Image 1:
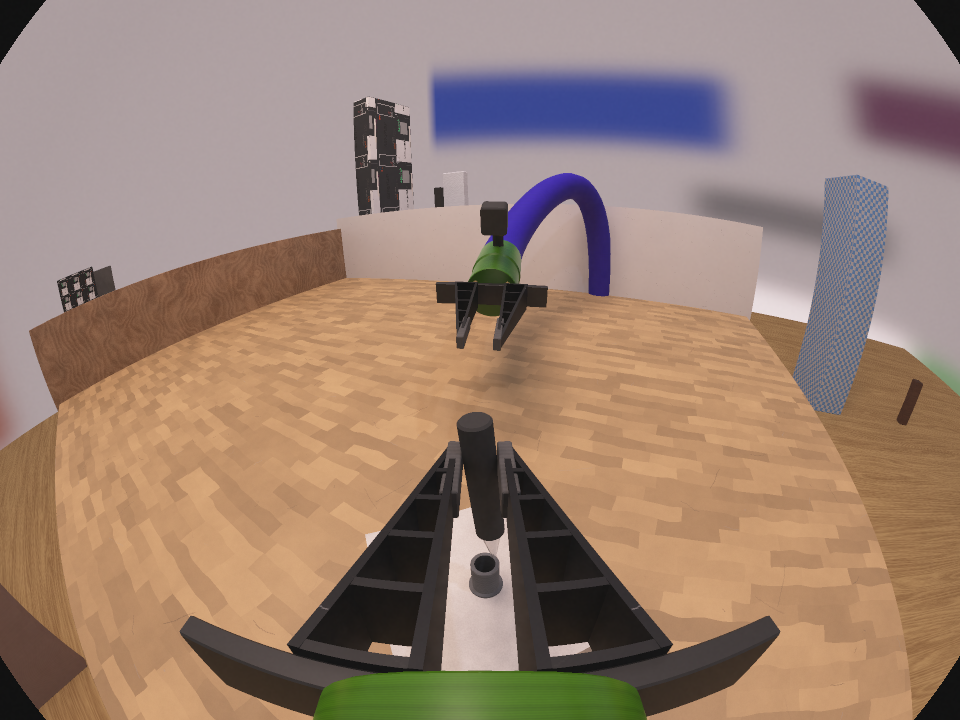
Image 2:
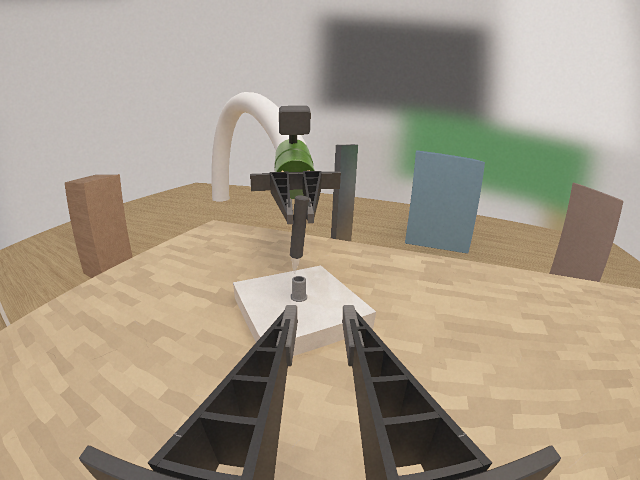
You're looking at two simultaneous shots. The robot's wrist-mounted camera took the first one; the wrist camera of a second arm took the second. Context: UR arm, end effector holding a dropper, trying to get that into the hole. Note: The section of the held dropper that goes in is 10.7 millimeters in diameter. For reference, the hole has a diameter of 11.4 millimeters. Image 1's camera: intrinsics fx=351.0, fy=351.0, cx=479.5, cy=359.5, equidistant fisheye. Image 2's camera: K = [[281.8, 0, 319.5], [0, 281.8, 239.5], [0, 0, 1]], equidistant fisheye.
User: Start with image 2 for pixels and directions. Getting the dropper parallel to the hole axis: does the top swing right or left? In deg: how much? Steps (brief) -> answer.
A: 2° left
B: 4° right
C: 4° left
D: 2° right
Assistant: Tip at [294, 273]
50 mm back along its center line: [298, 231]
If it were straight, that would be at [294, 230]
The difference has a component of 3.8 px right
At about 0.98 px/mm, that's 3.8 / 0.98 = 3.9 mm
Its top leans asin(3.9 / 50) = 4° that way, so its tip points left
Answer: C

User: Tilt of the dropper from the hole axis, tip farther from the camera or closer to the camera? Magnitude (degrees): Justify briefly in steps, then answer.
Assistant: If it were straight, the dropper would be seen about 62° from end-on
It's seen about 59° from end-on
Its top leans 62 - 59 = 3° closer to the camera, so its tip points farther from the camera
Answer: farther, 3°

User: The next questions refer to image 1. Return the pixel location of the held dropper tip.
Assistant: [494, 556]

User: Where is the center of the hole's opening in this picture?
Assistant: [484, 563]

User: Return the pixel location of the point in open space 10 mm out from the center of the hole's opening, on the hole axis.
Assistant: [484, 553]

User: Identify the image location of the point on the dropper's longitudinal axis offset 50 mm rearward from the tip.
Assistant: [484, 489]

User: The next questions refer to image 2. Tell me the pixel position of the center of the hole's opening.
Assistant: [299, 279]

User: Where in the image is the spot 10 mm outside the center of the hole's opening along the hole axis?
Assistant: [299, 271]

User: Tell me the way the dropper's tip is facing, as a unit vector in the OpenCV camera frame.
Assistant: [-0.12, 0.91, 0.40]

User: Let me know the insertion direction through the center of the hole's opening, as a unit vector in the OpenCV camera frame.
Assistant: [-0.04, 0.93, 0.36]

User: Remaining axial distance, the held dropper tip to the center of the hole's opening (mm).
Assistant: 7.2 mm

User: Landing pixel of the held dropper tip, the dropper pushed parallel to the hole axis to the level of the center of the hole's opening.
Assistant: [294, 279]

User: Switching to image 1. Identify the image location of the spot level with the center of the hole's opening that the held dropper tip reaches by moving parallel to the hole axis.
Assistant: [494, 563]

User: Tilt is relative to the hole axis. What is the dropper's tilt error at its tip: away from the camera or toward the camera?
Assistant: The tip is off by 3° toward the camera.
